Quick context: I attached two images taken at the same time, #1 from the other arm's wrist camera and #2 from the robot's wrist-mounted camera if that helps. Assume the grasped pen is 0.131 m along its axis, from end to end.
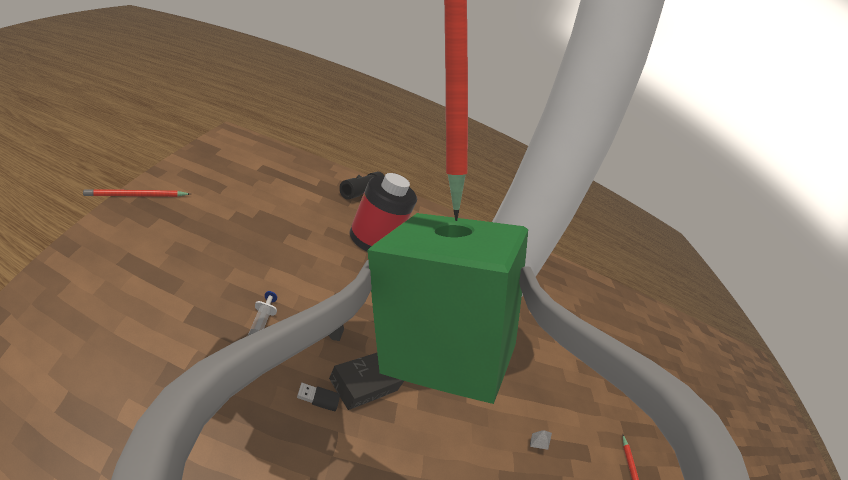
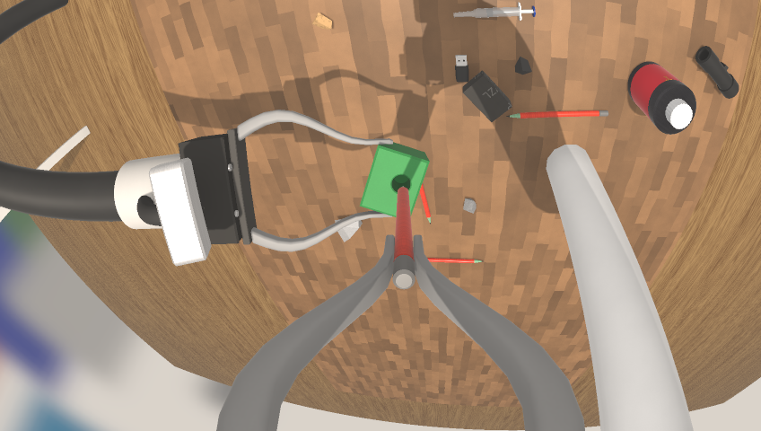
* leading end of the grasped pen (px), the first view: [456, 220]
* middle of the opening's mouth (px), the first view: [453, 229]
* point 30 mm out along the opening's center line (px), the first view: [453, 141]
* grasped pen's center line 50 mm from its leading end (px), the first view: [456, 70]
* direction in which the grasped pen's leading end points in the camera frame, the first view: [0.02, 0.93, 0.38]
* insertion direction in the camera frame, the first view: [0.02, 0.93, 0.38]
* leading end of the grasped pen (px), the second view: [402, 186]
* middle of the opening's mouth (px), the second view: [401, 184]
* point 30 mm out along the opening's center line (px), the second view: [400, 195]
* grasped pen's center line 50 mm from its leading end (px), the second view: [403, 207]
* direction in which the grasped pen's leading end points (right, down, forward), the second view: [0.06, -0.30, 0.95]
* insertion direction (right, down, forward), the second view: [0.06, -0.30, 0.95]
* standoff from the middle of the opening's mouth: 3 mm
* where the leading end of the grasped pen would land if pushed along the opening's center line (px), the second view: [402, 185]
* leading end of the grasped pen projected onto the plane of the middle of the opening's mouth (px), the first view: [456, 228]
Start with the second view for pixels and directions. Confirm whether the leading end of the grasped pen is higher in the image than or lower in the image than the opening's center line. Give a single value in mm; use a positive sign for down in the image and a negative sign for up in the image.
+1
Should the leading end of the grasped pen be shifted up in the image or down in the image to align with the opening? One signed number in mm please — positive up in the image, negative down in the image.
+1
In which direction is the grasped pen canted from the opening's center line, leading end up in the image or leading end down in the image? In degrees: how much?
0 degrees
